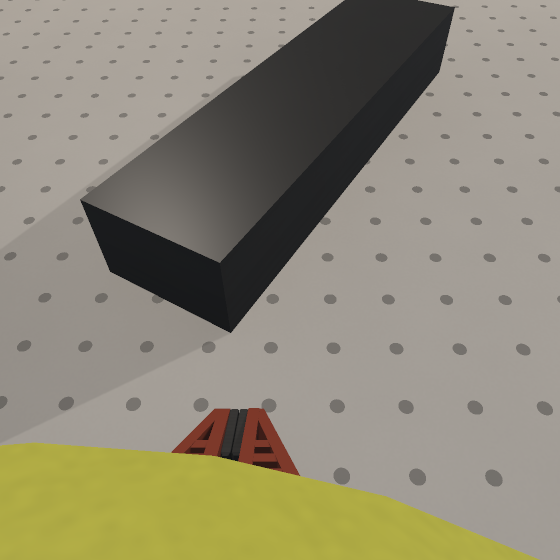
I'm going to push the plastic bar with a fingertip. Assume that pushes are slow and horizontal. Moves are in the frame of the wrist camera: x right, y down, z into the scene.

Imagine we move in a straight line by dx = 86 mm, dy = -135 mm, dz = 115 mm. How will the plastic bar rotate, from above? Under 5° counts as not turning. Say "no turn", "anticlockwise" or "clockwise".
no turn
